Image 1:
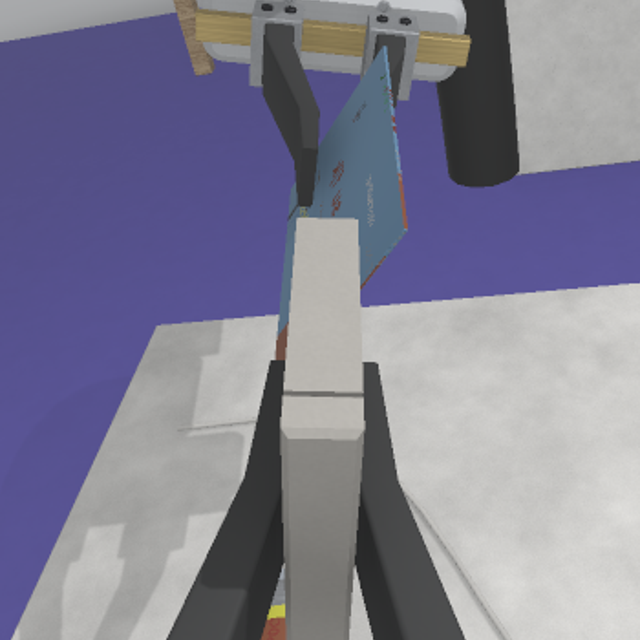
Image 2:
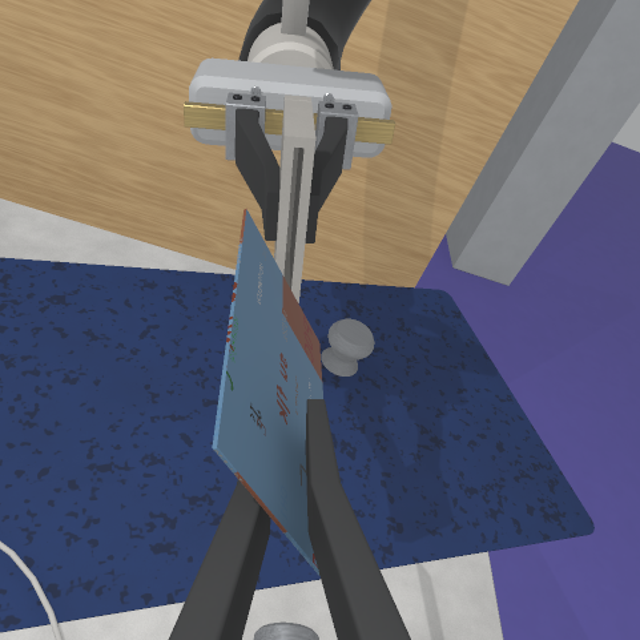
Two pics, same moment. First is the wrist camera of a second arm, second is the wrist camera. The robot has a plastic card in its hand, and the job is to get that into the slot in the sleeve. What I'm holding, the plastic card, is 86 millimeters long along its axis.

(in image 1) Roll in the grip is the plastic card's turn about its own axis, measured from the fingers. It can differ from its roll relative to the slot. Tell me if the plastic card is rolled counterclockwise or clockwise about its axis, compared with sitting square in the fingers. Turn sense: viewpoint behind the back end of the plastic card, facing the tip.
counterclockwise

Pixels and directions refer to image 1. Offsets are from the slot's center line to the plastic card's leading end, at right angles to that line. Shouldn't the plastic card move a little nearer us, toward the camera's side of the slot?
Yes

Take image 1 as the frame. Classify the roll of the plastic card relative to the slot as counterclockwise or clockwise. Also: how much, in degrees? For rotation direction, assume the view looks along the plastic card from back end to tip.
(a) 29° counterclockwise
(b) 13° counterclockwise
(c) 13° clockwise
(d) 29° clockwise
a
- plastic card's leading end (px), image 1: x=333, y=322
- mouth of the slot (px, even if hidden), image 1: x=324, y=361
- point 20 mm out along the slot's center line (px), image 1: x=325, y=289
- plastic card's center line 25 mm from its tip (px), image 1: x=334, y=248
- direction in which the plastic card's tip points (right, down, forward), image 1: [-0.01, 0.61, -0.79]
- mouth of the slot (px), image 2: x=292, y=231
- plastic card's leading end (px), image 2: x=285, y=281
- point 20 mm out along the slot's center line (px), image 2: x=292, y=263
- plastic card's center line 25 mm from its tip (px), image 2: x=284, y=331
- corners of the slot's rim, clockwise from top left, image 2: x=294, y=147, x=304, y=148, x=290, y=301, x=281, y=300
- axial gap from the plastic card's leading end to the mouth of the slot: 18.4 mm
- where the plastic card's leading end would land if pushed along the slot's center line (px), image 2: x=285, y=251
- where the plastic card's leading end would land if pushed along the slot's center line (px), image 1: x=332, y=391

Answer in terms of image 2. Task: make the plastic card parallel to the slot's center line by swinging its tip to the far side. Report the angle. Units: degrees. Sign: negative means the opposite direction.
0
